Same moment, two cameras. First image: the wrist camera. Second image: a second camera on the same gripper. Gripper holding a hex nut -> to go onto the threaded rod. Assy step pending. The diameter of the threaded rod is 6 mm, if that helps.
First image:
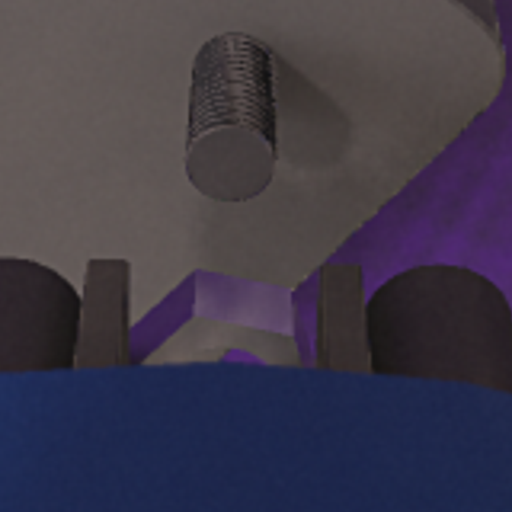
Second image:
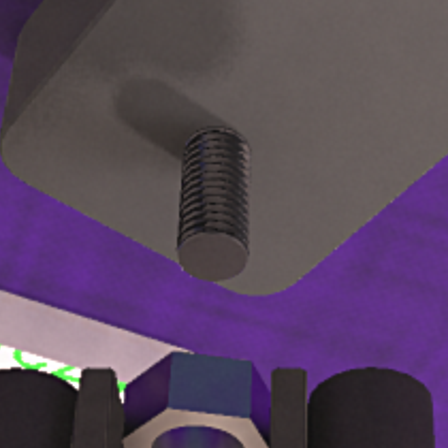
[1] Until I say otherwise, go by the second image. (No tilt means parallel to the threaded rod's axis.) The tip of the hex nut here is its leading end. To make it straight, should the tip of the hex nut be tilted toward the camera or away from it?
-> The tip should be tilted 3° away from the camera.
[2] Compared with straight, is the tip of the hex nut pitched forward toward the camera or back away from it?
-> The tip is pitched forward toward the camera.
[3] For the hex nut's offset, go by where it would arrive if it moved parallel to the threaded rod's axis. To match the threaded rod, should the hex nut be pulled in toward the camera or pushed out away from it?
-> Pushed out
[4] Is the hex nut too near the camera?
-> Yes
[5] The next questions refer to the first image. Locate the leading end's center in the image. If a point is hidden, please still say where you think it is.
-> [223, 345]
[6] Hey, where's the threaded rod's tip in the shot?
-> [230, 164]
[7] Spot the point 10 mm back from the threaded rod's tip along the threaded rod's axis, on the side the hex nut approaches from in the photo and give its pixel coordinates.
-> [226, 252]
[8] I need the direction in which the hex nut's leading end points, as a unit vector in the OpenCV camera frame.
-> [0.00, -0.39, 0.92]
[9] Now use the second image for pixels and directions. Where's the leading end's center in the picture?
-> [202, 392]
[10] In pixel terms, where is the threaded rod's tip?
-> [212, 258]
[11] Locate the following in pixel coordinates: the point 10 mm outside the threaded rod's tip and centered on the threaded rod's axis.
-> [208, 354]
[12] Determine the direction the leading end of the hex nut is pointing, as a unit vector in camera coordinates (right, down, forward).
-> [0.00, -0.81, 0.59]
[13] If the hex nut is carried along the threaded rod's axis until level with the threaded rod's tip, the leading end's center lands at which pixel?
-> [209, 235]
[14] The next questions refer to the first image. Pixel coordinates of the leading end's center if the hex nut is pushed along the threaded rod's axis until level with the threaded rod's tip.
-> [230, 199]
